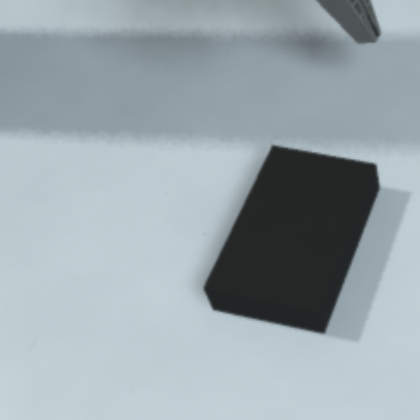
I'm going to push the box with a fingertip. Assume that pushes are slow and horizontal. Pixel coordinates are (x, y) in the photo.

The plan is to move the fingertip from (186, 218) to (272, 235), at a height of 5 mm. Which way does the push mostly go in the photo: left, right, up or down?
right

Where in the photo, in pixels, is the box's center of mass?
(297, 234)

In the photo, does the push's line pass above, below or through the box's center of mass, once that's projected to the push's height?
Through it

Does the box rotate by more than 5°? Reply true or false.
false
